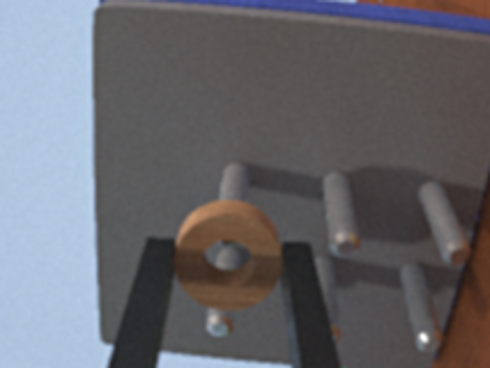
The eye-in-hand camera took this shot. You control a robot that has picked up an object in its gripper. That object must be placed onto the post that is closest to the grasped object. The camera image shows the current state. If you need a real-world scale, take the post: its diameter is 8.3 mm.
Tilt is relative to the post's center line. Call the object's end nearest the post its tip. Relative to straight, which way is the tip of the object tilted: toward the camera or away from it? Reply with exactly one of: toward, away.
away
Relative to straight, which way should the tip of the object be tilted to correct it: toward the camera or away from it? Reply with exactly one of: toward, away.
toward
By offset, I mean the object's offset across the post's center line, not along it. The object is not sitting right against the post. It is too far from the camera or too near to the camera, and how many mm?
Too far from the camera, by 1.7 mm.
